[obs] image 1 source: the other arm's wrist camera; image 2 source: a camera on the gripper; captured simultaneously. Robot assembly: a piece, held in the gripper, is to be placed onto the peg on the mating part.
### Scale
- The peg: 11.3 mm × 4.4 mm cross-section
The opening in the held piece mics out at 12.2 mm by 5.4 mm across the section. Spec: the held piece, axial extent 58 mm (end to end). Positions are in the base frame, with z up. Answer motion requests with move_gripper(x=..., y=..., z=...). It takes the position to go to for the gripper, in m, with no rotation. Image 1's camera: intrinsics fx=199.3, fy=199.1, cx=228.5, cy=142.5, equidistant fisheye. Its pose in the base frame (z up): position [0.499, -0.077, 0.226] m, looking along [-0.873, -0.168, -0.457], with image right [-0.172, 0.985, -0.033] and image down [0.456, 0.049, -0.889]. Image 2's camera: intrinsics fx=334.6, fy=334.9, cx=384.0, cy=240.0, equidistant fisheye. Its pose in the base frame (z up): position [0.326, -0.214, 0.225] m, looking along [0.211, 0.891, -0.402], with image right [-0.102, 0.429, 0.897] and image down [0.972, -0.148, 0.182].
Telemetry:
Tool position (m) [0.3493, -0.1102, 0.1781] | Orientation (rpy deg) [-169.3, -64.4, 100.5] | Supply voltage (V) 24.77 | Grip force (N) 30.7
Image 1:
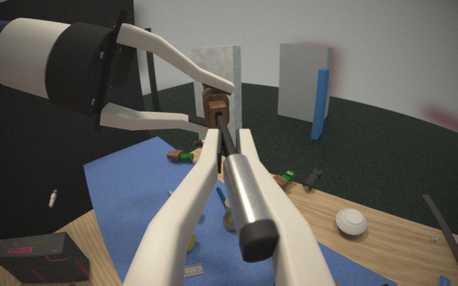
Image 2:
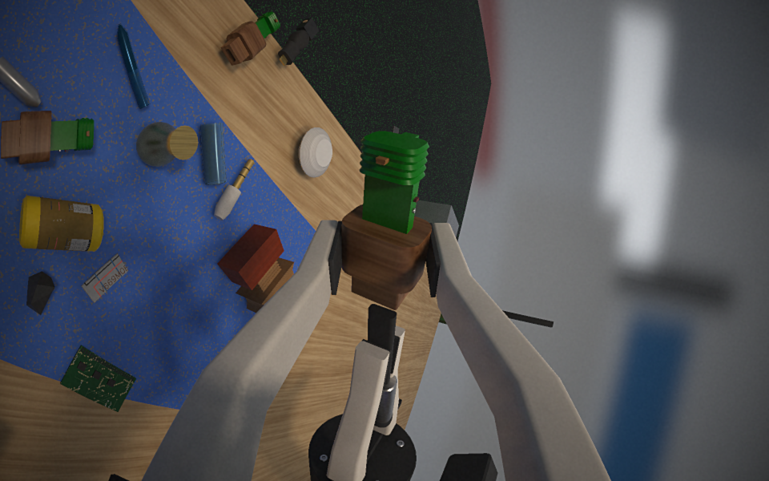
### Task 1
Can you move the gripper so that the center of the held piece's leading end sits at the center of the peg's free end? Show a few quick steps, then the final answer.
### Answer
Now at [0.3493, -0.1102, 0.1781]
Move by [0.0087, 0.0031, 0.0004]
x: 0.3493 + 0.0087 = 0.3580
y: -0.1102 + 0.0031 = -0.1071
z: 0.1781 + 0.0004 = 0.1785
Answer: move_gripper(x=0.3580, y=-0.1071, z=0.1785)
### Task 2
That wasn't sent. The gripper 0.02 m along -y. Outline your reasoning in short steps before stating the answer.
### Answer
Now at [0.3493, -0.1102, 0.1781]
Move by [0.0000, -0.0200, 0.0000]
x: 0.3493 + 0.0000 = 0.3493
y: -0.1102 - 0.0200 = -0.1302
z: 0.1781 + 0.0000 = 0.1781
Answer: move_gripper(x=0.3493, y=-0.1302, z=0.1781)
